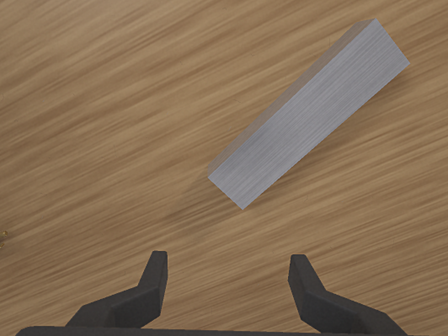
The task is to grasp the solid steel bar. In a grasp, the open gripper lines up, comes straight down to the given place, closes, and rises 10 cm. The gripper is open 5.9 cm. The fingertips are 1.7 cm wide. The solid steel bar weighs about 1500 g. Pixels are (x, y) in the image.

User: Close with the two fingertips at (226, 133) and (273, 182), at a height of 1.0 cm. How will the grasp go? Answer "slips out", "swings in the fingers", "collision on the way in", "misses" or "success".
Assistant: swings in the fingers
